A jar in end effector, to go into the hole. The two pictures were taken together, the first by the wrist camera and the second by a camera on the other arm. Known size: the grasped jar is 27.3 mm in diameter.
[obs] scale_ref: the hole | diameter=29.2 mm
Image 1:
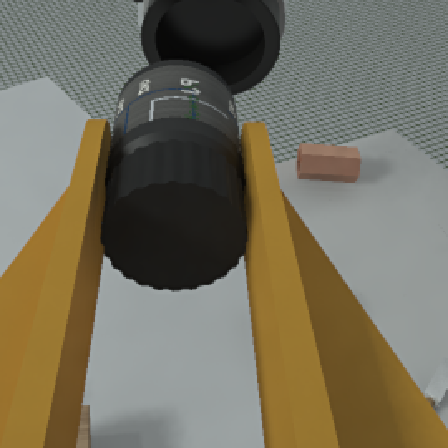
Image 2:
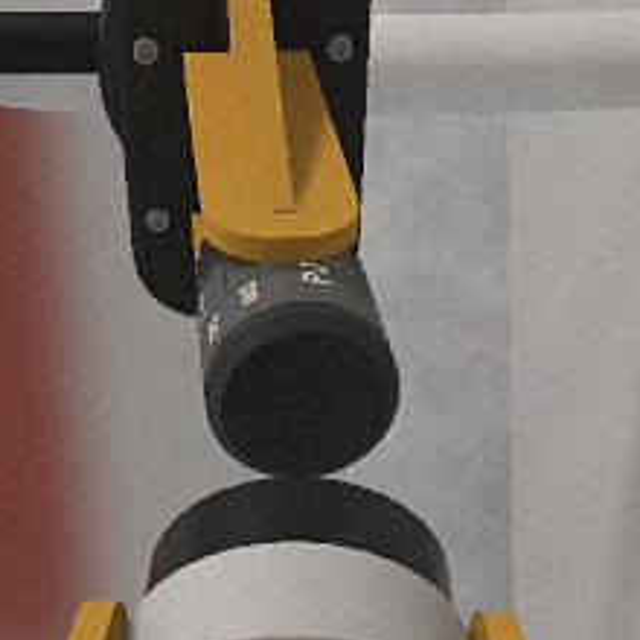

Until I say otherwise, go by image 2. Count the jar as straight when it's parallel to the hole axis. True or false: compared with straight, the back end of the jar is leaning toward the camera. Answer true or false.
false

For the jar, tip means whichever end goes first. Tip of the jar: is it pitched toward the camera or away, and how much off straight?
Toward, 7°

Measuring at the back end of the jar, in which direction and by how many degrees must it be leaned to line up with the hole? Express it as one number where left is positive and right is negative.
-7°

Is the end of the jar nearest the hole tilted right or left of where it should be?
right

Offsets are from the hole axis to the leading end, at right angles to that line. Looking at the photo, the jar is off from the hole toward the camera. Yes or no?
Yes

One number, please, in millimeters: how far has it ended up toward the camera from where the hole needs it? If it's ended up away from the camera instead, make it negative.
+5.4 mm
